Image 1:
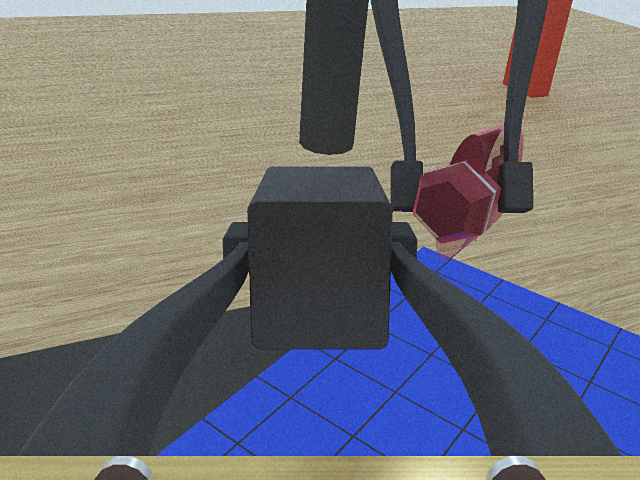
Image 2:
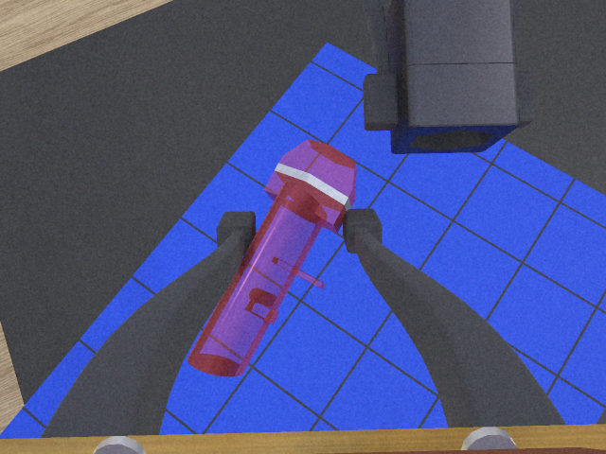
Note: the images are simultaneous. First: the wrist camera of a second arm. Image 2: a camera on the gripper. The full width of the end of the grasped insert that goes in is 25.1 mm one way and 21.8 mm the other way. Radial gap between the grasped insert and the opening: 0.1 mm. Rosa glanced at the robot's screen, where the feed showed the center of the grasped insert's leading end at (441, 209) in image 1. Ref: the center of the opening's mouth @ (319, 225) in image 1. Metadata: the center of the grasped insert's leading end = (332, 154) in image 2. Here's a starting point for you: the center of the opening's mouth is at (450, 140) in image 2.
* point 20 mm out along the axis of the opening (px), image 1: (319, 209)
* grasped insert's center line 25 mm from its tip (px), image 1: (467, 194)
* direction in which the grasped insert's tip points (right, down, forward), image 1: [-0.50, 0.24, -0.83]
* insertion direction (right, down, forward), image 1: [0.00, 0.27, -0.96]
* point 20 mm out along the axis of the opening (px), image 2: (453, 208)
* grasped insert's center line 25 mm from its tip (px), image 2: (290, 231)
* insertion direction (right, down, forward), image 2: [-0.02, -0.99, 0.10]
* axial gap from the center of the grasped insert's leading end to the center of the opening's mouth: 4.2 mm
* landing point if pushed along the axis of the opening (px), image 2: (332, 140)
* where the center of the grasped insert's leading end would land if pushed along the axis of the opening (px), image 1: (444, 213)

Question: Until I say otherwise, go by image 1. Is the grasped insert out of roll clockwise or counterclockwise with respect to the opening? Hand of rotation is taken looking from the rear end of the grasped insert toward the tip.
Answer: counterclockwise

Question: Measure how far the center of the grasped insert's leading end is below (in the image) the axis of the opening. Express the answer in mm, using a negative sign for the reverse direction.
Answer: -3.5

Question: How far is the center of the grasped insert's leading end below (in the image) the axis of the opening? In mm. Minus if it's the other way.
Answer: -3.5

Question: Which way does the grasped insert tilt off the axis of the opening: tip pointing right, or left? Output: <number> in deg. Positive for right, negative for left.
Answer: -30

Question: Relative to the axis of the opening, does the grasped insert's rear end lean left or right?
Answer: right

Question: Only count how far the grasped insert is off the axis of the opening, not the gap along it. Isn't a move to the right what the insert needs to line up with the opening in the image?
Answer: No

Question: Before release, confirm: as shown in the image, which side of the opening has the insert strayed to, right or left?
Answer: Right

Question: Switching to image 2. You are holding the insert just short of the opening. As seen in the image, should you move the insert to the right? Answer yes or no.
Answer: Yes

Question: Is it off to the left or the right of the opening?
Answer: left
